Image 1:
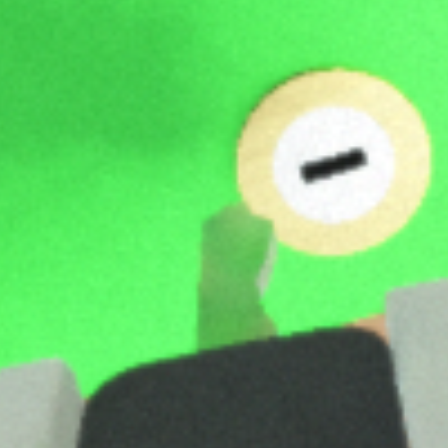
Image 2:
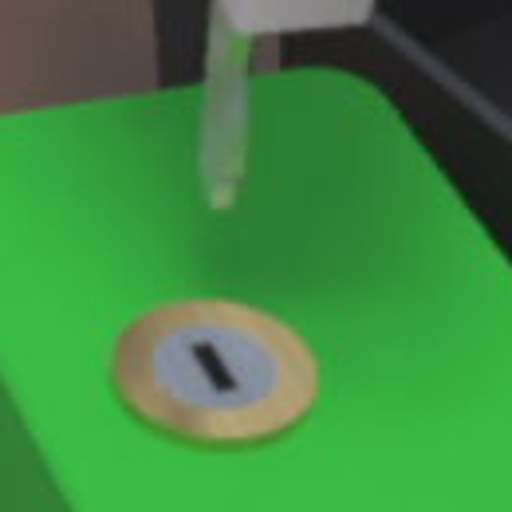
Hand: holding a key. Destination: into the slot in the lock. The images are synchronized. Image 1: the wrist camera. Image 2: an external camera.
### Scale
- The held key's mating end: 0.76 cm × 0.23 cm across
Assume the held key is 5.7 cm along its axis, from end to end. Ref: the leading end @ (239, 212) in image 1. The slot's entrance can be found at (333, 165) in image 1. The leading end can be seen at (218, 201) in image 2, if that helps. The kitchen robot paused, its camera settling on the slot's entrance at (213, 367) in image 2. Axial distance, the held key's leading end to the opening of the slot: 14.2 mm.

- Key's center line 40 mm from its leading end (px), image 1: (239, 414)
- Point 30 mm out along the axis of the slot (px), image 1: (351, 271)
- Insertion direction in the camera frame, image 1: [0.00, -0.48, 0.88]
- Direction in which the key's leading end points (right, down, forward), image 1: [0.00, -0.52, 0.86]
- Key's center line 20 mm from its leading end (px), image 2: (231, 49)
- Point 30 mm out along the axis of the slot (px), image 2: (247, 144)
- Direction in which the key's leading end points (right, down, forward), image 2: [-0.06, 0.81, 0.58]
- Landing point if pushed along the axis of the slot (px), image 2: (203, 302)
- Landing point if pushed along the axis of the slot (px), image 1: (239, 166)

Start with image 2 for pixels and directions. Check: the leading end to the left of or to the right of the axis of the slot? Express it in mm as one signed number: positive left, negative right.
2.2

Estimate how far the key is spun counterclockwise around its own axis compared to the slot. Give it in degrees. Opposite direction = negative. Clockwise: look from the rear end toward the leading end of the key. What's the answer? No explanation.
-5

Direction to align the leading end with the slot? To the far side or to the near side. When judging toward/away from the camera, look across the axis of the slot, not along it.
Near side

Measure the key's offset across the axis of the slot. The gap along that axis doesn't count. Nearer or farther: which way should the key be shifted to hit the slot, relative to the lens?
Nearer

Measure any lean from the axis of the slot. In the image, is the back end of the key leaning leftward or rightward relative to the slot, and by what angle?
Leftward, 3°

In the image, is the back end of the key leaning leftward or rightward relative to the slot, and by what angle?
Leftward, 3°

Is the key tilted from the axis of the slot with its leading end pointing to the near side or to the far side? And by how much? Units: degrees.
0 degrees

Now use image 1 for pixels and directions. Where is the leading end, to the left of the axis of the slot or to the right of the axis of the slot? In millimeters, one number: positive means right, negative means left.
-10.7

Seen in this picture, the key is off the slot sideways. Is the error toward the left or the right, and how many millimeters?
Toward the left, 10.7 mm
